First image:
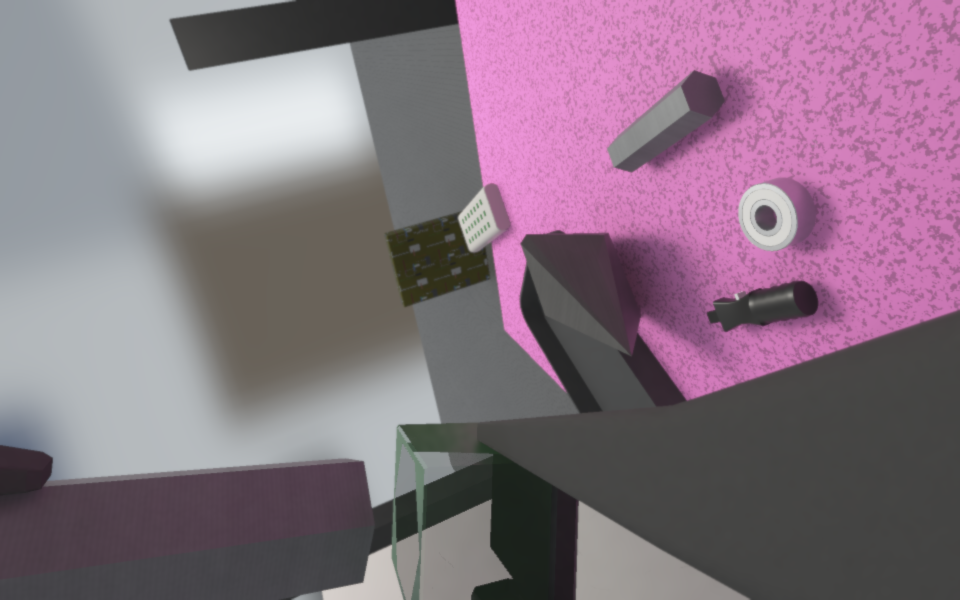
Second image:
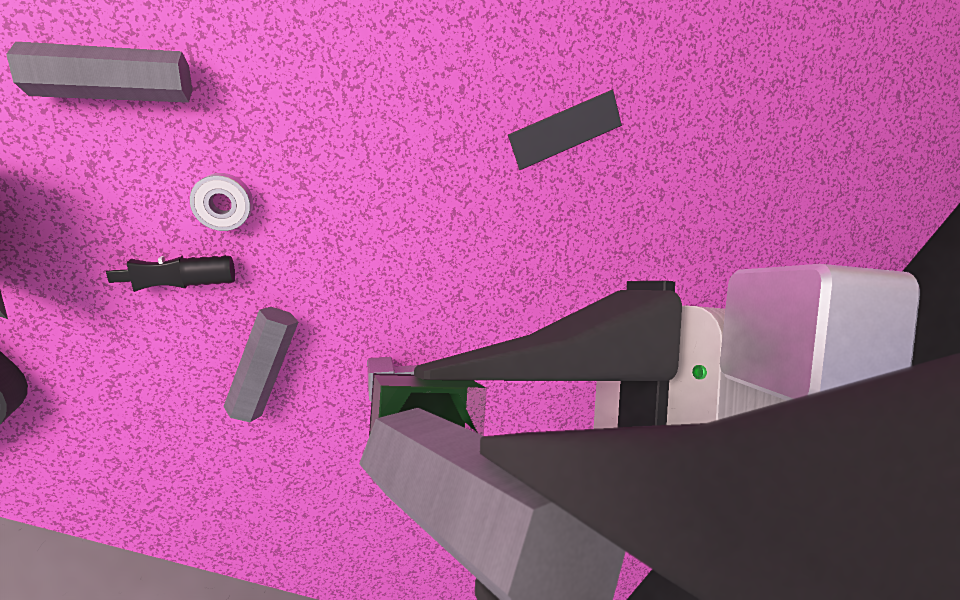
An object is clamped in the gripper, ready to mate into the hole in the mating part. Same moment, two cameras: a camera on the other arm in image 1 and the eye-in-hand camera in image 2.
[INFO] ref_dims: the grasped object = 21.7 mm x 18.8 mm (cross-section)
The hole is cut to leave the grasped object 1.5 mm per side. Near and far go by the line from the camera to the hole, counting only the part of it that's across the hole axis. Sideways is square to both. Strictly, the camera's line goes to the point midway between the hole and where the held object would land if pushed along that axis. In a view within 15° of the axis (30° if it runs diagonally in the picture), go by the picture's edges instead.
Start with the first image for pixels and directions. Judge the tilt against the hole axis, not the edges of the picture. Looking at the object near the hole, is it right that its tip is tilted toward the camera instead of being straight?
No

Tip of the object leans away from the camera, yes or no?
Yes

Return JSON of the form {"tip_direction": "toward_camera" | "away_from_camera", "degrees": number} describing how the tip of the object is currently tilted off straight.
{"tip_direction": "away_from_camera", "degrees": 13}

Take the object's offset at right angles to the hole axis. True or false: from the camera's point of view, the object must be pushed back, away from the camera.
False

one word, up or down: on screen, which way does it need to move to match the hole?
down

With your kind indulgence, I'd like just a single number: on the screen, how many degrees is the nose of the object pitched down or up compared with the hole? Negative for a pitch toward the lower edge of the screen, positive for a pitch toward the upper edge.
+3°

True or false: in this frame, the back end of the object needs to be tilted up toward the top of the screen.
True

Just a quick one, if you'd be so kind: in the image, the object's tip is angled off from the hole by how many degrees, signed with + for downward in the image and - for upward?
-3°
